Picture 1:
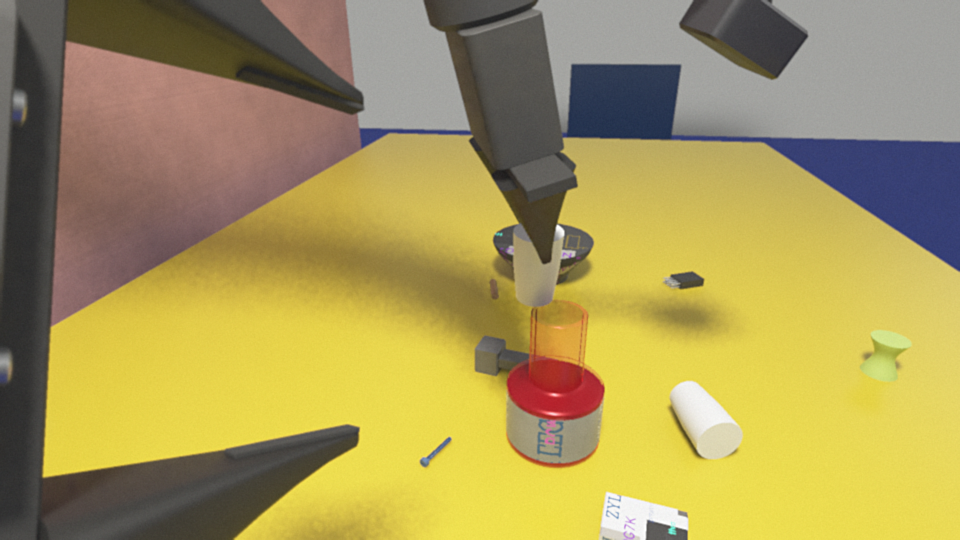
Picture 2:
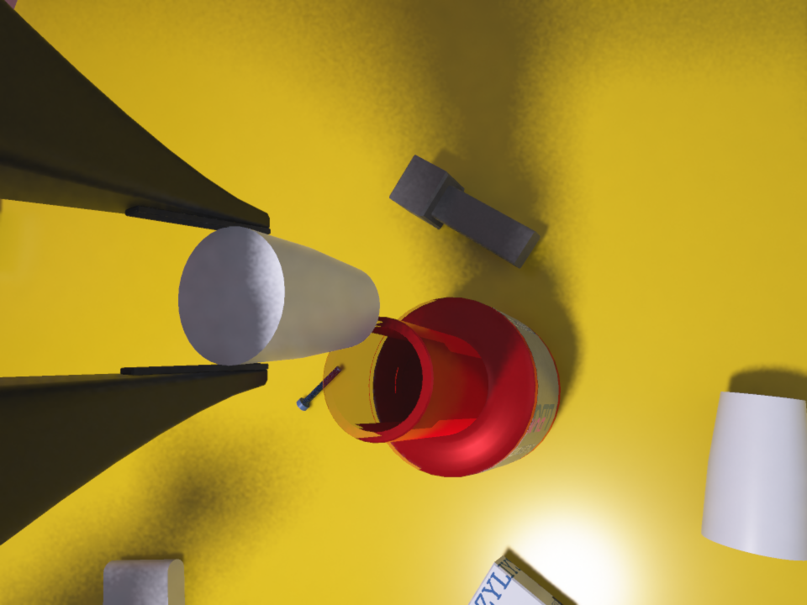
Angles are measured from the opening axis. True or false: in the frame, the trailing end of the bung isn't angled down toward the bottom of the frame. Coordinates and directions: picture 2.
False
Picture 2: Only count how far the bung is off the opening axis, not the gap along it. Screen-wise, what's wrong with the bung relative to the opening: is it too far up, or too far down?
It's too far up on the screen.
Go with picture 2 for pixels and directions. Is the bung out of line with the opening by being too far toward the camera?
No
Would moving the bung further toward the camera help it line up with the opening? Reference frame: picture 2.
Yes
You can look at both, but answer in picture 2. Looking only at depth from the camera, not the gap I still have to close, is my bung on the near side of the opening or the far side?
It's on the far side.
